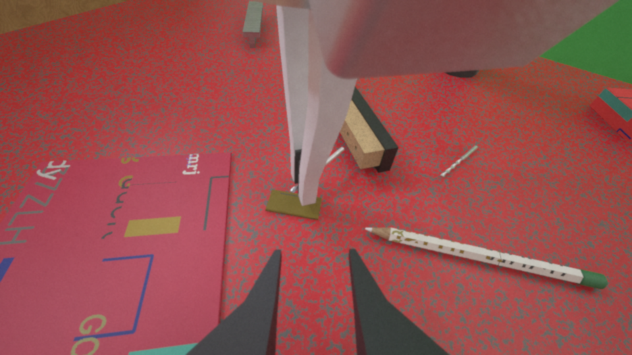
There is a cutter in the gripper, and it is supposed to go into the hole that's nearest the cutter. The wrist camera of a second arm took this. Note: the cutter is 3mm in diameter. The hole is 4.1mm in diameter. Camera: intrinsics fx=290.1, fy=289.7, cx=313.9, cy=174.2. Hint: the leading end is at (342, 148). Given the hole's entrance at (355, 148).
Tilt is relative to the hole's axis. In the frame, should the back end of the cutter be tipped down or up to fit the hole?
up
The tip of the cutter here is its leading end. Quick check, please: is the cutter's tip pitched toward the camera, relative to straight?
No
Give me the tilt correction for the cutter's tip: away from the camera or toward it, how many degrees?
Toward the camera, 22°
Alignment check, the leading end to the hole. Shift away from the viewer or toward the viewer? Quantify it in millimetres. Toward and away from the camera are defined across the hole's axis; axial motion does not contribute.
away, 1.3 mm
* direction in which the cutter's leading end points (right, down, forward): [0.66, -0.56, 0.51]
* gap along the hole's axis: 10.6 mm
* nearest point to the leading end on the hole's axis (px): (342, 150)
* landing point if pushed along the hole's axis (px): (356, 146)
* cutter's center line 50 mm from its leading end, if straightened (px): (274, 160)
